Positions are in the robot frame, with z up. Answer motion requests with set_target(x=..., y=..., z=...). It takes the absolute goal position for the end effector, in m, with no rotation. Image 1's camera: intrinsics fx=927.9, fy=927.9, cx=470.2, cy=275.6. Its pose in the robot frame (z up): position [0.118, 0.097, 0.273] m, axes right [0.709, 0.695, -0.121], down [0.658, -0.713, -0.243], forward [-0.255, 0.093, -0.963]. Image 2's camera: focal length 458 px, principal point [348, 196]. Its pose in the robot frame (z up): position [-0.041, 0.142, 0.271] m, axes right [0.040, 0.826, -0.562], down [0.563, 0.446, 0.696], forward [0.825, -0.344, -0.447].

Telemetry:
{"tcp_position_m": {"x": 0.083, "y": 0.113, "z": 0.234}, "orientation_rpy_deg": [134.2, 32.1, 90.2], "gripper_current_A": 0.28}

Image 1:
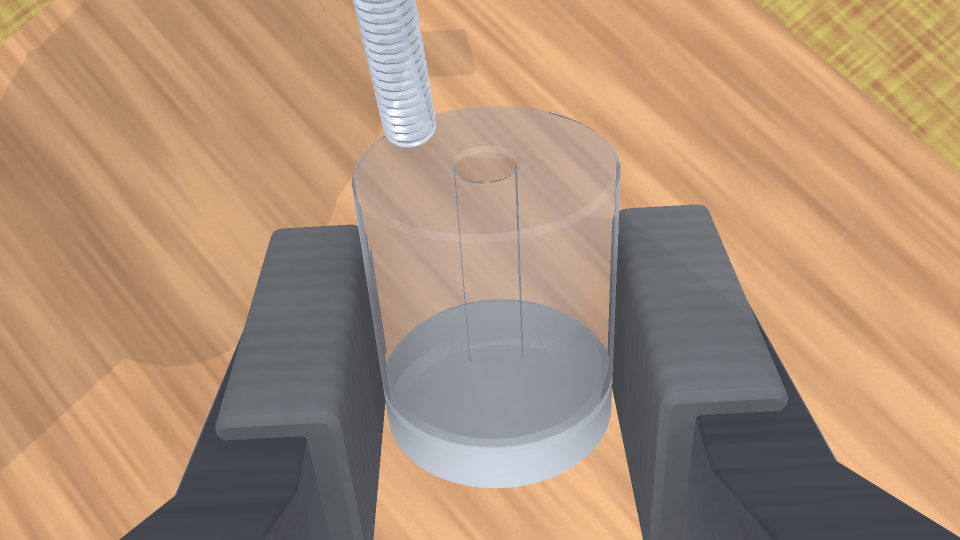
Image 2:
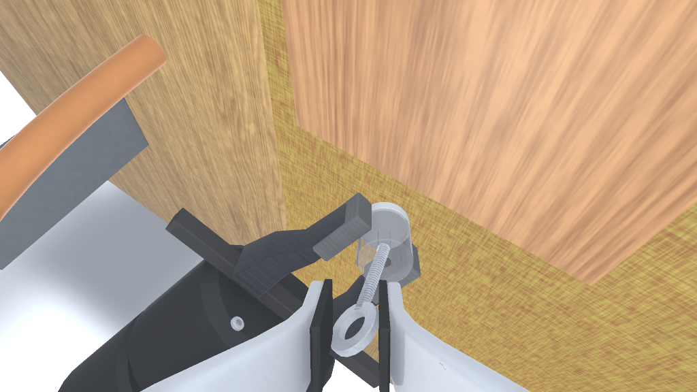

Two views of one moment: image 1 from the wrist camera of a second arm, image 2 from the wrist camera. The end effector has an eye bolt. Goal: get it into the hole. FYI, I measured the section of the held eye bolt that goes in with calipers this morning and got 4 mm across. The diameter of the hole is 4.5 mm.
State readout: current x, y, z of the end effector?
{"x": 0.083, "y": 0.113, "z": 0.234}
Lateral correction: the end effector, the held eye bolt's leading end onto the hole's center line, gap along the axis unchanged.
set_target(x=0.089, y=0.115, z=0.236)
